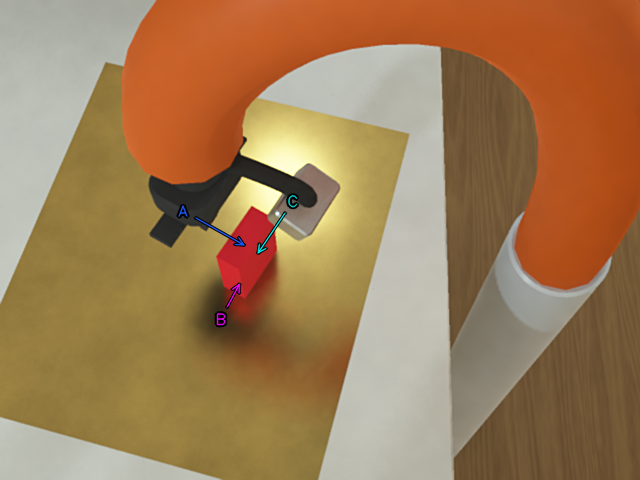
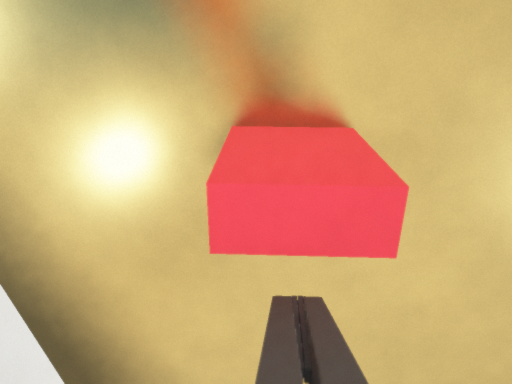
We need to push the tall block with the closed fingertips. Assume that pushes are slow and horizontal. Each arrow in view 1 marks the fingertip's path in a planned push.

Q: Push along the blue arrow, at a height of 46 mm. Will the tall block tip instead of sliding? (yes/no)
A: yes
